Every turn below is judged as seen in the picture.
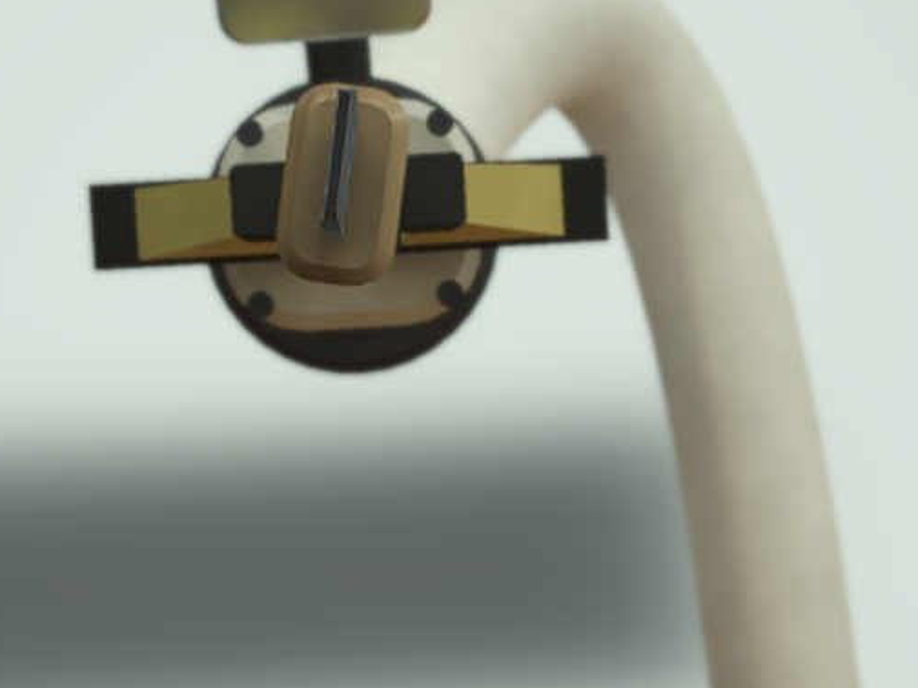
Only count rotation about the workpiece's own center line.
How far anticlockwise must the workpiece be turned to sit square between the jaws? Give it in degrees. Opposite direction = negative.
11
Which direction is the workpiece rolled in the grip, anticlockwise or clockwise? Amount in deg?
11° clockwise
